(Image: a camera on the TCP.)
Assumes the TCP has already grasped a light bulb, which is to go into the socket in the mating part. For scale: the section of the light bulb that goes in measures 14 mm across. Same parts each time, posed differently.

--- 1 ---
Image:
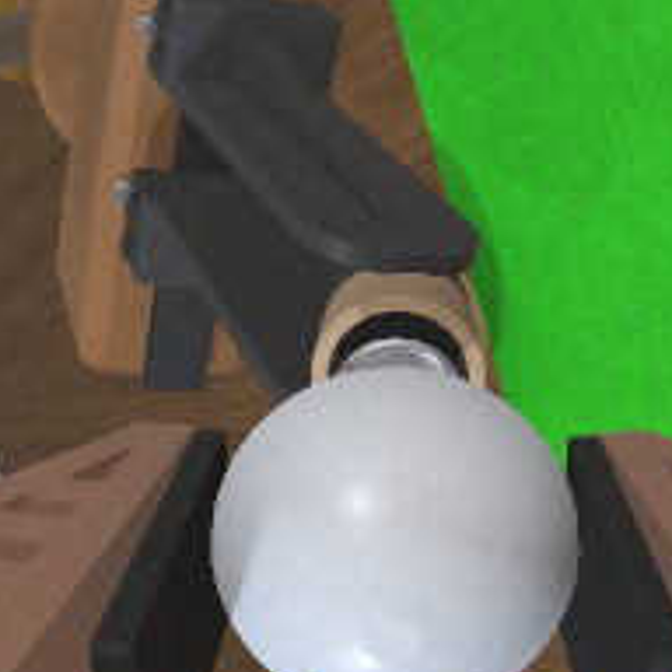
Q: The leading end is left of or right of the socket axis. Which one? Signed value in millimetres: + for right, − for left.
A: 0.0
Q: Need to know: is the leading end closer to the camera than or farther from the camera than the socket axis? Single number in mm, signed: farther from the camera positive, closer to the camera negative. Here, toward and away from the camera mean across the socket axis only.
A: 0.0
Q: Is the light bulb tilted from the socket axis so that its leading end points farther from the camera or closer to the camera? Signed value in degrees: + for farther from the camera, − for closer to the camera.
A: 0.0
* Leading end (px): (397, 398)
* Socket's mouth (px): (398, 377)
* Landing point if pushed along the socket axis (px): (398, 377)

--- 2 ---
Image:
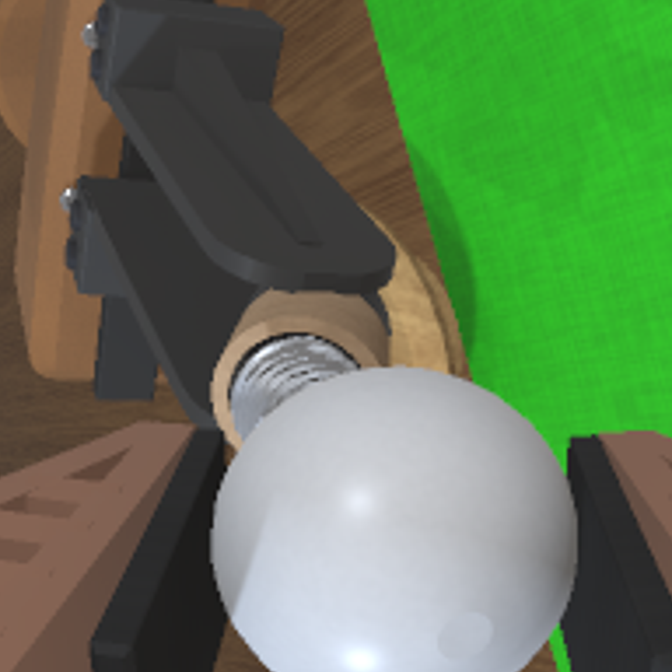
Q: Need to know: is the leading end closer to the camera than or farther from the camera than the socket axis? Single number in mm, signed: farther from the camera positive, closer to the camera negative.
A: -1.9
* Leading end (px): (295, 397)
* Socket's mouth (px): (299, 399)
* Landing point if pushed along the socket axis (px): (299, 383)

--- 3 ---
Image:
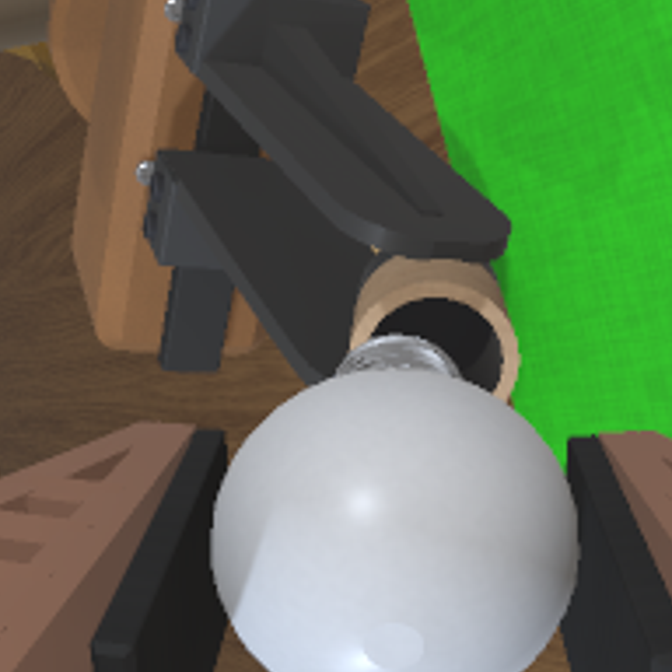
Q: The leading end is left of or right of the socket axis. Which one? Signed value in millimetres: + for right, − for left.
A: -3.9
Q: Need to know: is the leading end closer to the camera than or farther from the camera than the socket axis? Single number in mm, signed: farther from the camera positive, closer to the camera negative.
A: 0.3
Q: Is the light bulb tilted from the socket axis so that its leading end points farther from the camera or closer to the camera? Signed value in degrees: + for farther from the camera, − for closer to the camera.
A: 0.0
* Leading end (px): (397, 394)
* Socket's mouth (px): (434, 362)
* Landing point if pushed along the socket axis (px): (398, 366)

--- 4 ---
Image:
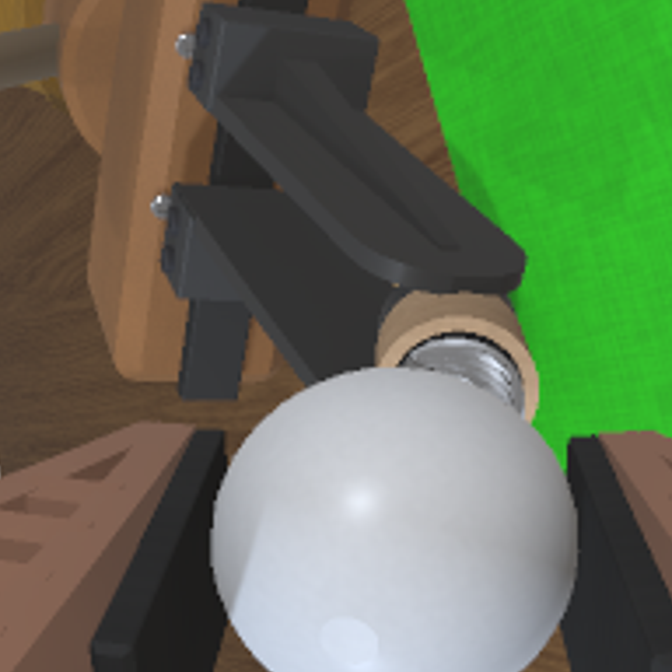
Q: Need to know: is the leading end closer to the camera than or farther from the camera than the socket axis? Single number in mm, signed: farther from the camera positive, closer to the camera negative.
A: -3.9
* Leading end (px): (459, 398)
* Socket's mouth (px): (456, 394)
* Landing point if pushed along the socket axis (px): (454, 361)

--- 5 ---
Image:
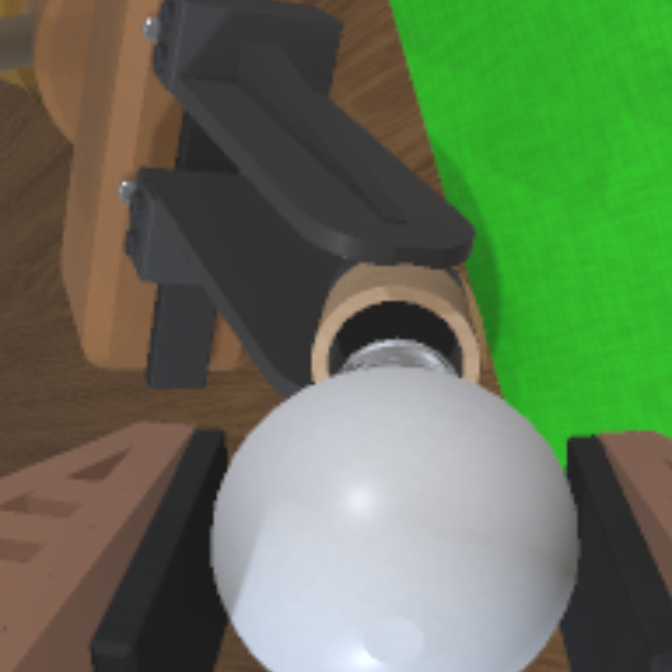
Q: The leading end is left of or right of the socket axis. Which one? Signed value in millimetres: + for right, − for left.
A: 0.3
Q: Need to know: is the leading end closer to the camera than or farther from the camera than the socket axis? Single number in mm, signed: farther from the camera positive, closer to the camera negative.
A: 0.3
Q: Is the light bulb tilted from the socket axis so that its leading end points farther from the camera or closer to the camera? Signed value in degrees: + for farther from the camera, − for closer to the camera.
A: 0.0
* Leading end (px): (397, 399)
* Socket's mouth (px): (395, 365)
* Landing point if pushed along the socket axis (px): (398, 367)

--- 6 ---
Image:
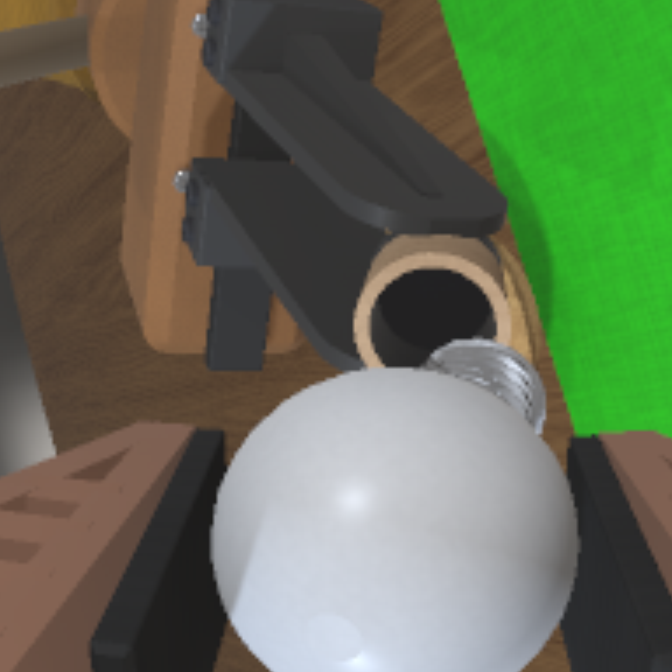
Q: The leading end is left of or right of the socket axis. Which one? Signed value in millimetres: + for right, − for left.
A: 5.5
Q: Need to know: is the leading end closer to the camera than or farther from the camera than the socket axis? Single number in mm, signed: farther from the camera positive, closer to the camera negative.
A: 1.4
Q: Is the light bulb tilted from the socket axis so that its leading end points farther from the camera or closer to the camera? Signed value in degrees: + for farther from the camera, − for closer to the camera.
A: -0.5
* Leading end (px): (481, 399)
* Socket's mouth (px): (432, 328)
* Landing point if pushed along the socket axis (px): (478, 339)

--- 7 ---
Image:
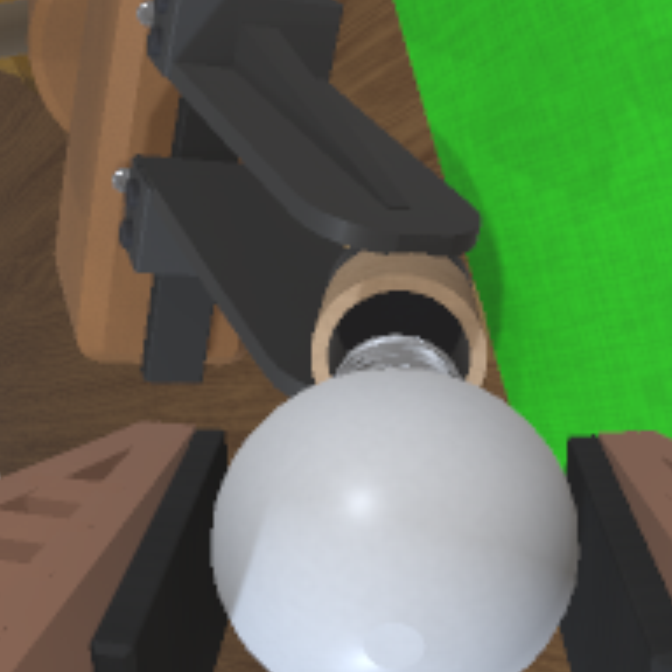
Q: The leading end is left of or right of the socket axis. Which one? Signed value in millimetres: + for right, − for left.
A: -0.1
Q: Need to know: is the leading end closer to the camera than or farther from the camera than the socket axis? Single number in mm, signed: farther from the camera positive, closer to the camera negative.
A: 2.3
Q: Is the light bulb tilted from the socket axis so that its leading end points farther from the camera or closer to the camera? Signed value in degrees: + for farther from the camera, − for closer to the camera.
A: -0.9
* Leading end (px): (397, 394)
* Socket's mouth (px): (398, 358)
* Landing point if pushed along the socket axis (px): (397, 378)

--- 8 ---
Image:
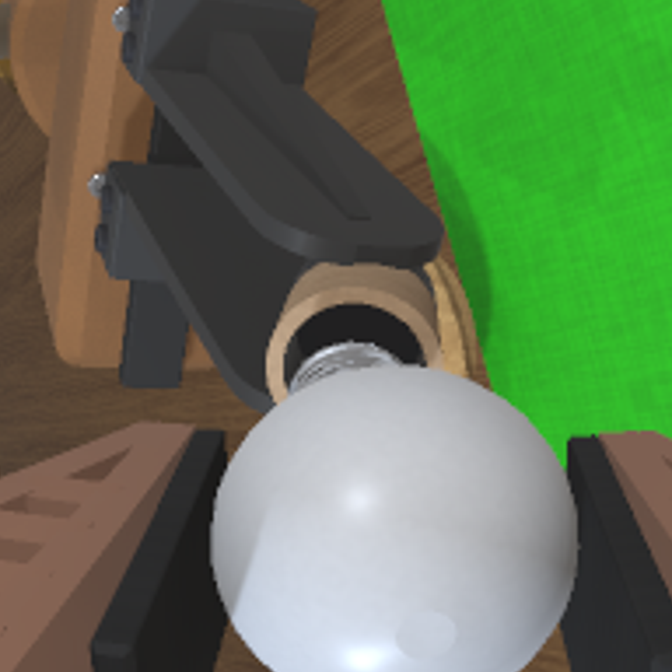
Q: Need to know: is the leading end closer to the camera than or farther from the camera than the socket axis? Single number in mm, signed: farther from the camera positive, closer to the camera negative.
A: 2.1
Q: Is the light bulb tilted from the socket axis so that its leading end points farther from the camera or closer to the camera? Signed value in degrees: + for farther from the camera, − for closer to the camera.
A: 2.3
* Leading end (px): (352, 403)
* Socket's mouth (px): (354, 370)
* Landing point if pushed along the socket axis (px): (353, 389)
